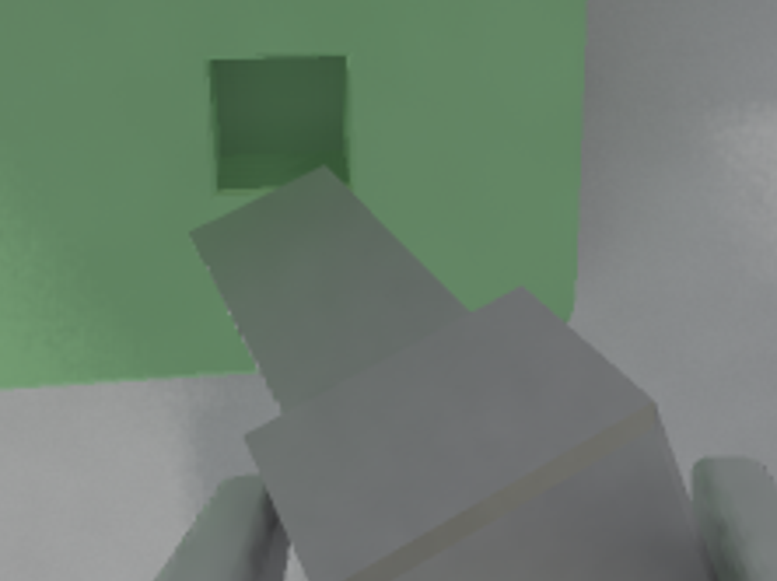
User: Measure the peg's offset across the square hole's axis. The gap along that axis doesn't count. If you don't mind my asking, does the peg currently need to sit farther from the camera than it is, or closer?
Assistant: closer

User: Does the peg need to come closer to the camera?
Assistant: Yes.

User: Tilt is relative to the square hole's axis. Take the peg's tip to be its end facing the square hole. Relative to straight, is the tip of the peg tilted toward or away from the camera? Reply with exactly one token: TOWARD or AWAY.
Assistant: AWAY

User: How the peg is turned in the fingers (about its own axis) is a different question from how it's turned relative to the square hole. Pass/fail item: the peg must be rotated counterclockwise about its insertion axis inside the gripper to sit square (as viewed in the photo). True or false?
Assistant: False

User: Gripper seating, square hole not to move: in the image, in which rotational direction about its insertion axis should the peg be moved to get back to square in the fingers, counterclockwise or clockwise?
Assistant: Clockwise

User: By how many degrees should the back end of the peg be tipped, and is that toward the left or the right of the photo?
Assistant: 13°, toward the left.

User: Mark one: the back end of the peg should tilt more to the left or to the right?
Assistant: left

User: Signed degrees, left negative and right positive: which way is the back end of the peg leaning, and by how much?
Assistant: +13°

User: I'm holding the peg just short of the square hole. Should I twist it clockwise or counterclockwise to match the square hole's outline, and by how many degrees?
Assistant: Clockwise, 21 degrees.
